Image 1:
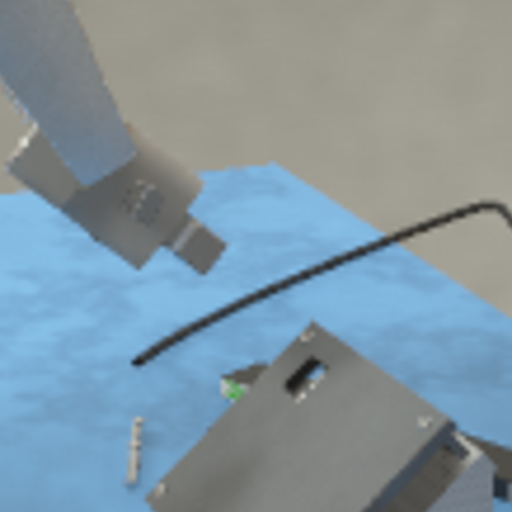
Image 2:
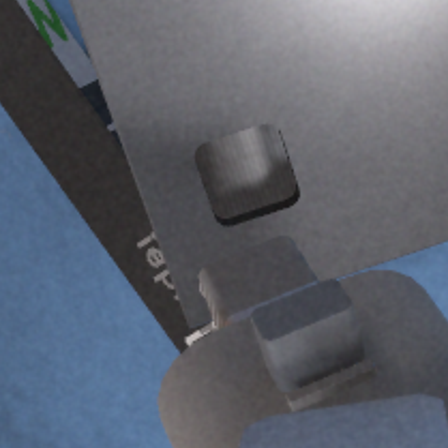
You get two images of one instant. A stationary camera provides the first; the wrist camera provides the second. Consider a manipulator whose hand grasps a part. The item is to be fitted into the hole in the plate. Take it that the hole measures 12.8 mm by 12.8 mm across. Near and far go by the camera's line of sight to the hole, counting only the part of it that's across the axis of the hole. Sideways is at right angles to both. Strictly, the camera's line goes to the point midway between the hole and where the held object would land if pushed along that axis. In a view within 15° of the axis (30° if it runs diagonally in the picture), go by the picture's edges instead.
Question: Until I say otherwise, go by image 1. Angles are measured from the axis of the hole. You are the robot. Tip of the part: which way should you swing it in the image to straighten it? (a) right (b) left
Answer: b
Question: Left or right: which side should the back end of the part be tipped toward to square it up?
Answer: Right
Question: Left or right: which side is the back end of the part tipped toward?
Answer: Left
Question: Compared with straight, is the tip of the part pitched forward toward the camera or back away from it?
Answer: The tip is pitched forward toward the camera.
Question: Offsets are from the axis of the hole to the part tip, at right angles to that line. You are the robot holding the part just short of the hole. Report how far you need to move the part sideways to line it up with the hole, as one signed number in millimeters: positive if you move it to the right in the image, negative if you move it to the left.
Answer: -4.2 mm
